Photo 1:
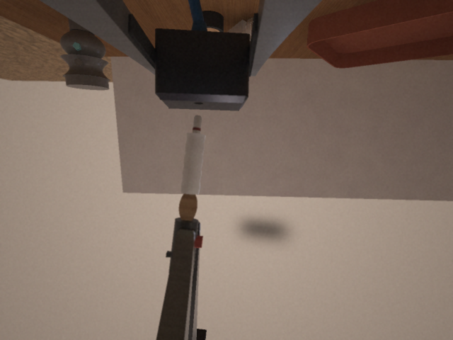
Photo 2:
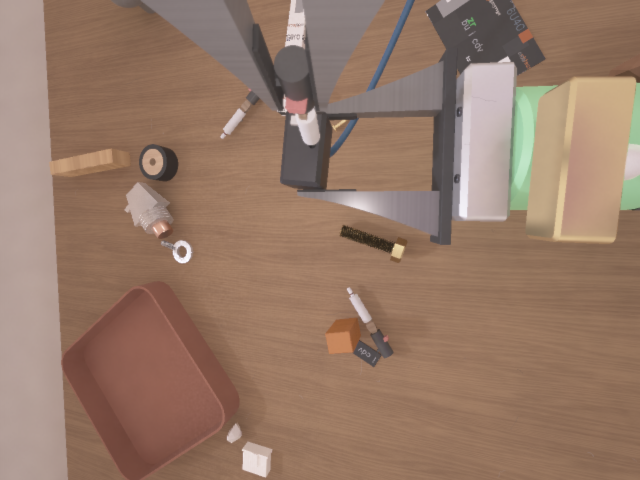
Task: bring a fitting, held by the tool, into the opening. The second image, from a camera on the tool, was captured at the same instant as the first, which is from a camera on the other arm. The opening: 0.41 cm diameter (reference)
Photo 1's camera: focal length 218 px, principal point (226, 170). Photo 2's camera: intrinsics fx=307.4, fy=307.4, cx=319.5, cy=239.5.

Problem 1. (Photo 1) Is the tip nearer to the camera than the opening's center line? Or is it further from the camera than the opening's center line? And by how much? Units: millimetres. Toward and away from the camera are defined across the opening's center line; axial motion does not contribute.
1.4 mm nearer
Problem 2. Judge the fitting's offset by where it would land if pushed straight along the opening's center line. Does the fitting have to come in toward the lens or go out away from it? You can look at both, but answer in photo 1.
out
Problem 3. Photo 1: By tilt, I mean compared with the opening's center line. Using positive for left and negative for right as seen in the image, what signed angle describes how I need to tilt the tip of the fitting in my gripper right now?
5°
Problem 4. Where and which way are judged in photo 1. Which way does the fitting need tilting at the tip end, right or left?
Left
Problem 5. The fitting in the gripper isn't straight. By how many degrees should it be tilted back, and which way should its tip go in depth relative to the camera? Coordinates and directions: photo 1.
5°, tip toward the camera
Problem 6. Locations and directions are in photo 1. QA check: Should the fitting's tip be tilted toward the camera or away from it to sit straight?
The tip should be tilted 5° toward the camera.
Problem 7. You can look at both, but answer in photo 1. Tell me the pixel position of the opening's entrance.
(198, 103)
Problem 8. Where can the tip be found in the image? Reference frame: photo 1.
(198, 115)
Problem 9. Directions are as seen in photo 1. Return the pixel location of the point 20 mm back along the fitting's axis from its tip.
(193, 160)
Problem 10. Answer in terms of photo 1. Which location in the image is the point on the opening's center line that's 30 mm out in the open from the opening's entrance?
(197, 169)
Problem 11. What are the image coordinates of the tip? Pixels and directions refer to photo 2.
(312, 142)
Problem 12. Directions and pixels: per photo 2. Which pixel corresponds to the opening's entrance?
(312, 144)
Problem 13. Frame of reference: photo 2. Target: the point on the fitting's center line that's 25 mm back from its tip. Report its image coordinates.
(307, 123)
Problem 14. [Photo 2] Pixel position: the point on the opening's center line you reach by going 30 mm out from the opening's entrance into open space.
(299, 128)
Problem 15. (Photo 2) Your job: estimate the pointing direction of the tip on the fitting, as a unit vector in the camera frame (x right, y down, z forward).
[0.06, 0.01, 1.00]
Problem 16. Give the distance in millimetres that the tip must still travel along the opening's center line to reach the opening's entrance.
5.9 mm
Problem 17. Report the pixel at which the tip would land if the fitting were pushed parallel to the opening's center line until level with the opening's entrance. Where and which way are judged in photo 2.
(314, 144)
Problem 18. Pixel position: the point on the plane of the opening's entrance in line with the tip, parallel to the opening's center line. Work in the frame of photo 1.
(198, 102)
